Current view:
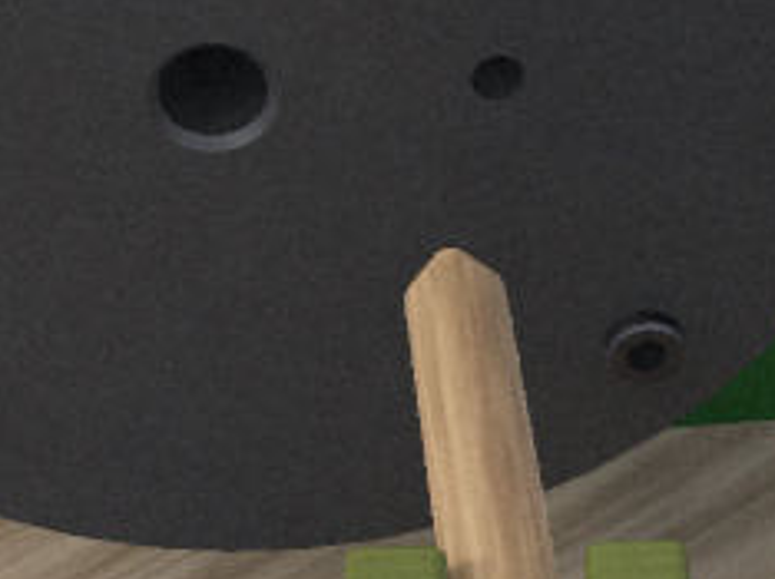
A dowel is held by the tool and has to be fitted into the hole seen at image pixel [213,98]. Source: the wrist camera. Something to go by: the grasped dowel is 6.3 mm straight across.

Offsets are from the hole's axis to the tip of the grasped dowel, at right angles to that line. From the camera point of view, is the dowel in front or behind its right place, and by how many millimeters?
Behind, 6.4 mm
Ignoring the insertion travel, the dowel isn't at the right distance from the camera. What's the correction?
Bring it closer to the camera.
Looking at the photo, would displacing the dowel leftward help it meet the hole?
Yes
